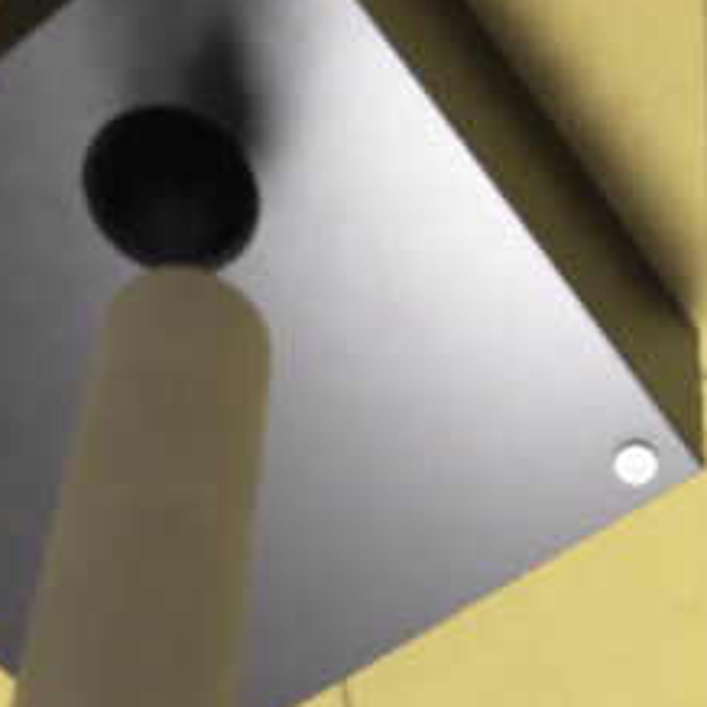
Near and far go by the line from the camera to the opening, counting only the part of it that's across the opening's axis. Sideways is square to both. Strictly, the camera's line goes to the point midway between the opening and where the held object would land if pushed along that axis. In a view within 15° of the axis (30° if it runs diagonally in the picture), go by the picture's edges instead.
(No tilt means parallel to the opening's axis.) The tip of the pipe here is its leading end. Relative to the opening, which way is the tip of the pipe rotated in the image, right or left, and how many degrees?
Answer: Left, 4.2 degrees

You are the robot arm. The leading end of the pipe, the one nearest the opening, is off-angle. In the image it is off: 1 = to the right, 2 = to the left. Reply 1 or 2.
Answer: 2

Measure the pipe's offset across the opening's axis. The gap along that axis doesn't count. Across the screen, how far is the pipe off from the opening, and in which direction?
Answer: 5.9 mm to the right

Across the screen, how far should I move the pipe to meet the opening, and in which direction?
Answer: 5.9 mm to the left
